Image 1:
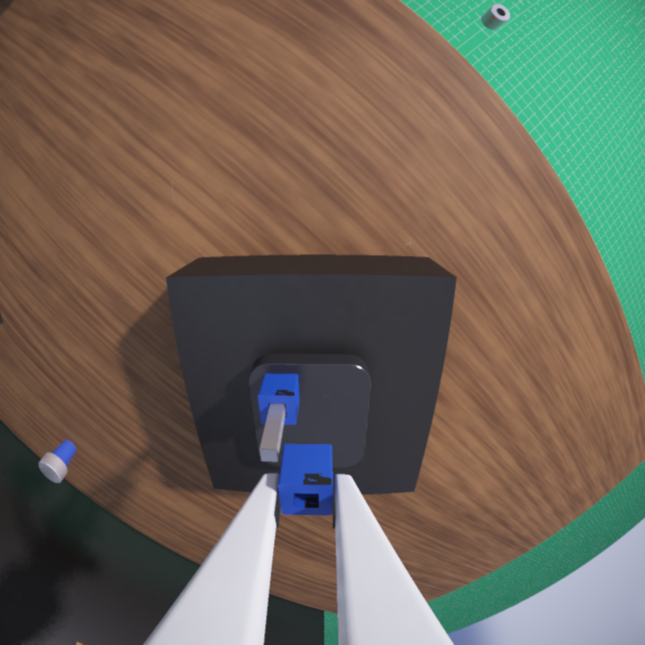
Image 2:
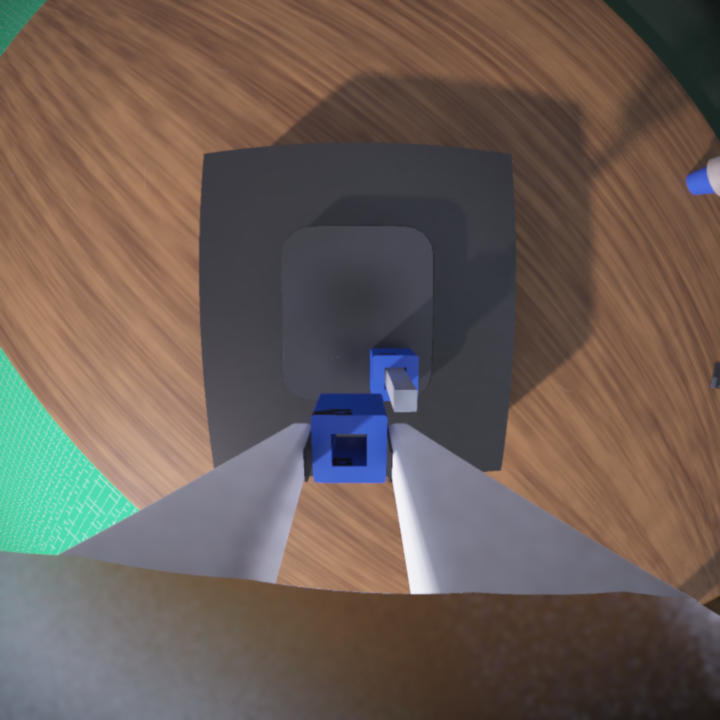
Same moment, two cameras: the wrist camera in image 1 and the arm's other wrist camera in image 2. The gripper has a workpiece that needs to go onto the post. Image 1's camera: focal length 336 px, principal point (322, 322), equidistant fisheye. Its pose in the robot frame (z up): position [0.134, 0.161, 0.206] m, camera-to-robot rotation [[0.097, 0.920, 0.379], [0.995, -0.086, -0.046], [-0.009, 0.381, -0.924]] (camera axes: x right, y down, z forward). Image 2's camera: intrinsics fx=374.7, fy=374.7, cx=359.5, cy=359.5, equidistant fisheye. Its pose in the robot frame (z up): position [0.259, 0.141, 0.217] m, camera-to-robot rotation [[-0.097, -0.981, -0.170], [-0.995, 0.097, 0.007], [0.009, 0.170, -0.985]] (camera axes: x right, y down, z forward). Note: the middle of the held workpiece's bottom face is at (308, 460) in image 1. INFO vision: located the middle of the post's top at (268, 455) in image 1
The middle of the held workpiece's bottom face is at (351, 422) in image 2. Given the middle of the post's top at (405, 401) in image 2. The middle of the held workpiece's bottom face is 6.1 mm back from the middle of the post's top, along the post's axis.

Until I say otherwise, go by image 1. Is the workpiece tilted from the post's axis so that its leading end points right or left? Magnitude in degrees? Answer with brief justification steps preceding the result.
Leading end at (308, 460)
10 mm back along its center line: (307, 480)
If it were straight, that would be at (306, 480)
The difference has a component of 0.3 px right
At about 2.88 px/mm, that's 0.3 / 2.88 = 0.1 mm
Its rear end leans asin(0.1 / 10) = 1° that way, so its leading end points left
So: Left, 1 degree
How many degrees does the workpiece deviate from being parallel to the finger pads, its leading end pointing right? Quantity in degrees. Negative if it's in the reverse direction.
0
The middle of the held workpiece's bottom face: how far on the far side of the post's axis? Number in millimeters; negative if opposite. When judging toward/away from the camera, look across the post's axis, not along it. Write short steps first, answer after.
Image 1: leading end at (308, 460), post at (268, 455)
Image 2: leading end at (351, 422), post at (405, 401)
Let g be the gap along the axis, d the offset away from image 1's camera, and s the offset to the right in image 1
s ≈ 15.1 mm
In image 1 it looks -1.1 mm out along the axis: 0.72 g + 0.69 d - 0.05 s = -1.1
In image 2 it looks -0.8 mm out along the axis: 0.3 g - 0.79 d - 0.53 s = -0.8
Solving: g = 6.1 mm, d = -6.8 mm
So: -6.8
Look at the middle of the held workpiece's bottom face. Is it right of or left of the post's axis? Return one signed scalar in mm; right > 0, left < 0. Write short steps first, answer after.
Leading end at (308, 460), post at (268, 455)
Gap along the axis ≈ 6.1 mm
Pushed straight on, it lands at (308, 449)
Its miss has a component of 38.9 px right
Scale that way ≈ 2.57 px/mm
Offset = 38.9 / 2.57 = 15.1 mm
So: +15.1
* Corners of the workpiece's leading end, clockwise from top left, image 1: (283, 443), (331, 443), (331, 475), (286, 474)
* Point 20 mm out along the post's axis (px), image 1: (261, 494)
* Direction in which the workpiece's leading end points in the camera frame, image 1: [0.00, -0.38, 0.92]
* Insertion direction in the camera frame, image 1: [0.01, -0.38, 0.92]
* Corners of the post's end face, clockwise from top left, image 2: (394, 390), (417, 389), (416, 411), (394, 411)
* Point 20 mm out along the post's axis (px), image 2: (416, 423)
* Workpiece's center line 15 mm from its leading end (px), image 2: (349, 443)
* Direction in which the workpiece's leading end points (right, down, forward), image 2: [0.00, -0.17, 0.99]
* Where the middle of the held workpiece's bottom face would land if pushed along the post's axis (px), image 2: (351, 416)
